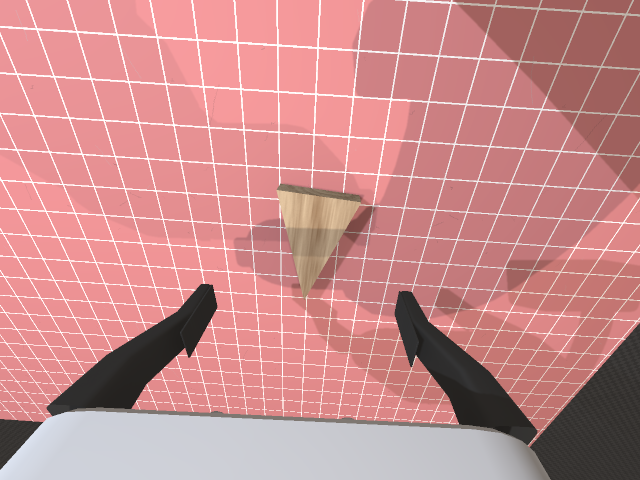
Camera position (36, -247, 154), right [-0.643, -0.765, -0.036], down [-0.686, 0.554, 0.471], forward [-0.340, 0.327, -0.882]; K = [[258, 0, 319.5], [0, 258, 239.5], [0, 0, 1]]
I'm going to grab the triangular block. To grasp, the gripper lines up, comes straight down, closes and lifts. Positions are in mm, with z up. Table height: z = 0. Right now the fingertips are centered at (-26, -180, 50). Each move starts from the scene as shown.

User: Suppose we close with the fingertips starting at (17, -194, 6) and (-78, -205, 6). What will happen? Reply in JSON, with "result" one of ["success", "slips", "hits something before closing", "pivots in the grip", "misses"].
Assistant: {"result": "hits something before closing"}

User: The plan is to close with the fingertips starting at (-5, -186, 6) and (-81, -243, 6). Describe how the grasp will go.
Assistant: A finger hits the triangular block on the way in.

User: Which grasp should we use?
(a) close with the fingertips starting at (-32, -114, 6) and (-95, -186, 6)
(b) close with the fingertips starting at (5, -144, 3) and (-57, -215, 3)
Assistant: (b)

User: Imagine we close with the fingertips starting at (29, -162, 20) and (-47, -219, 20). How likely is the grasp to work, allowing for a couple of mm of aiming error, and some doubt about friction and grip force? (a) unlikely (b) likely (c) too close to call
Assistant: a

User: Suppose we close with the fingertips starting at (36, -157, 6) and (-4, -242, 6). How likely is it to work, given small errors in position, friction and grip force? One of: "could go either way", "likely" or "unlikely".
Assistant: could go either way

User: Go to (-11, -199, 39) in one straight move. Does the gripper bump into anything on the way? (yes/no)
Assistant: no
